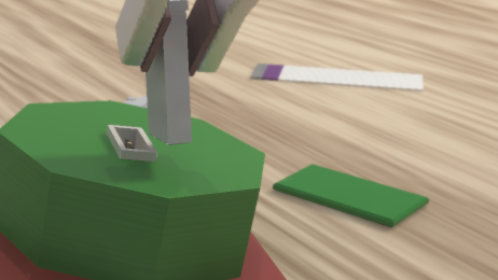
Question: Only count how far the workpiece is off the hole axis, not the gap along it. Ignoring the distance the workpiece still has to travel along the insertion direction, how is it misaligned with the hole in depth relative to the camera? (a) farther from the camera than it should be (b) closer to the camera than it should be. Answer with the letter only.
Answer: b
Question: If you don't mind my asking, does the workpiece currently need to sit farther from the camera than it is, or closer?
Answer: farther
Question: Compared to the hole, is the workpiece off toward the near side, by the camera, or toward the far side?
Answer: Toward the near side, 6.3 mm.
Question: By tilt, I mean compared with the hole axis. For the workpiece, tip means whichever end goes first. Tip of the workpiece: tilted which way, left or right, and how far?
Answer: 13° to the right
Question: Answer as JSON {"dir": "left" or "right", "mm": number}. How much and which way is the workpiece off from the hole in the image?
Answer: {"dir": "right", "mm": 7.8}
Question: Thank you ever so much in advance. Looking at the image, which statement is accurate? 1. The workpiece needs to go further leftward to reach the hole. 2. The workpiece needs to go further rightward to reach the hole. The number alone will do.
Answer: 1
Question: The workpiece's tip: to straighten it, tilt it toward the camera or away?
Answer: Away, by 6°.
